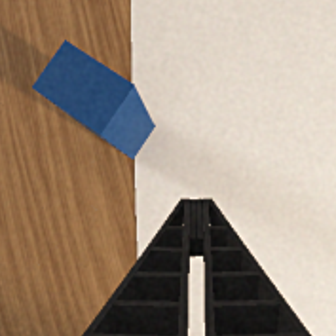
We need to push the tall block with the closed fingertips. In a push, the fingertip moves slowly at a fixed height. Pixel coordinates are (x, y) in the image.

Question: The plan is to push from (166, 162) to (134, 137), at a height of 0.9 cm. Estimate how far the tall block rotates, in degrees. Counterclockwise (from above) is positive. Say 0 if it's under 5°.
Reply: 0
